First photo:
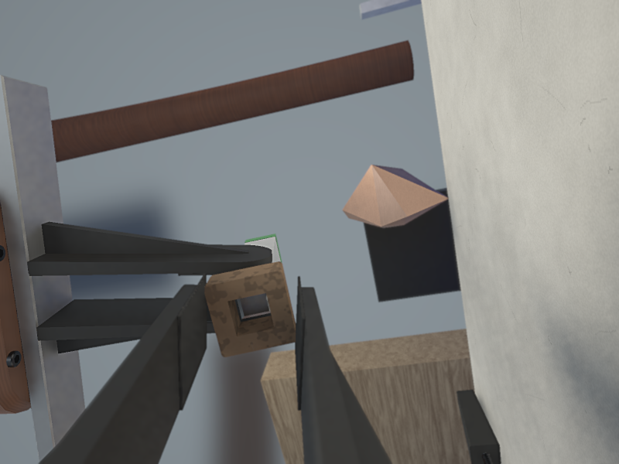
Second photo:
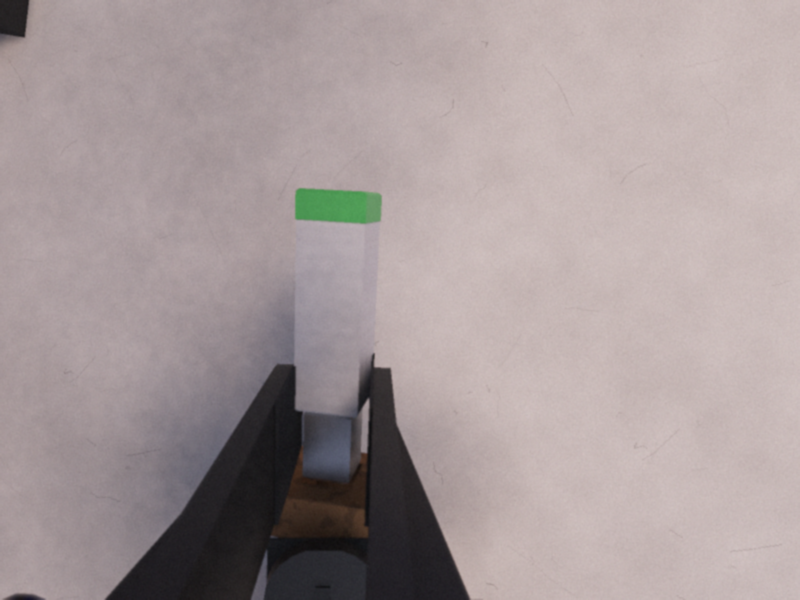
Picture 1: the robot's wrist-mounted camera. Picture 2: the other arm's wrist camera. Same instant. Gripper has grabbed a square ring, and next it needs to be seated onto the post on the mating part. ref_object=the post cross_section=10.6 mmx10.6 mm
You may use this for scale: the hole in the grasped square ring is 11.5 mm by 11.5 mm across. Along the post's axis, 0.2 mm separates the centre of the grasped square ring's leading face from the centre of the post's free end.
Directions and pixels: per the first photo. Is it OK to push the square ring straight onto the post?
Yes. It's lined up and straight, so slide it straight on.
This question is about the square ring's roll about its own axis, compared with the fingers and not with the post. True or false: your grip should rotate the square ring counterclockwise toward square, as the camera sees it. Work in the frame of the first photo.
False
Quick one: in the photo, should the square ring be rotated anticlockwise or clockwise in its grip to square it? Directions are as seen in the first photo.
It should be rotated clockwise in its grip.
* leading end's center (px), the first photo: [253, 302]
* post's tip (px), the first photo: [253, 301]
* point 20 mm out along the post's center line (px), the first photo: [248, 330]
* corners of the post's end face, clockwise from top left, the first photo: [238, 292], [263, 287], [269, 311], [244, 316]
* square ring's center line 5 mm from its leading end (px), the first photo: [252, 308]
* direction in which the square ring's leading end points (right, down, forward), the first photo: [-0.06, -0.21, 0.98]
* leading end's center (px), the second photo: [332, 472]
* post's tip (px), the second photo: [332, 472]
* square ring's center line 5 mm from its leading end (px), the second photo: [332, 492]
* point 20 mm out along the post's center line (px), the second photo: [330, 549]
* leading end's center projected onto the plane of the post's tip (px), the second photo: [332, 472]
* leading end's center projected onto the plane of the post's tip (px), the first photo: [253, 301]
